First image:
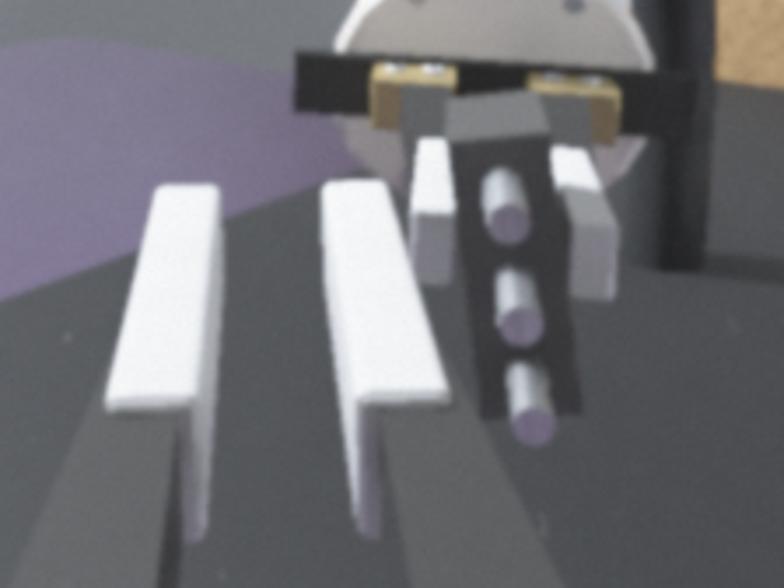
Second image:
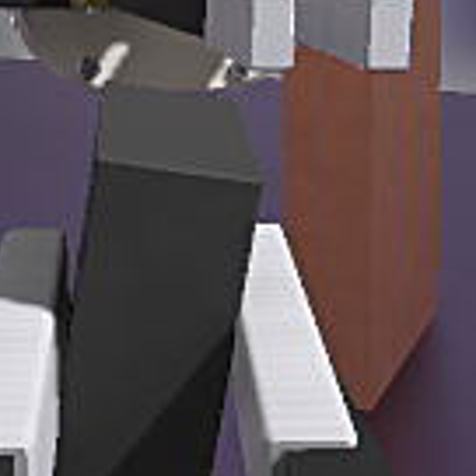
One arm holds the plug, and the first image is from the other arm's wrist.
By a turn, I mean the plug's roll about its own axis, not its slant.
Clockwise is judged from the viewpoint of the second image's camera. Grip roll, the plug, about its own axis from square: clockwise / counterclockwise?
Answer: clockwise
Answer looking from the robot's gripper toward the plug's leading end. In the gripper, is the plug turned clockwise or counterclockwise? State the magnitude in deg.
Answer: clockwise, 10 degrees
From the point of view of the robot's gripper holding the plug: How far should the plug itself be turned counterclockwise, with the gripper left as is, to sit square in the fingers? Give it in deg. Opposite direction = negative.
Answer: +10
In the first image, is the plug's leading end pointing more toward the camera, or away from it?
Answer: toward
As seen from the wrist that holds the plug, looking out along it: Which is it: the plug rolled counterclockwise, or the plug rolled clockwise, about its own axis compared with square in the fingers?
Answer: clockwise
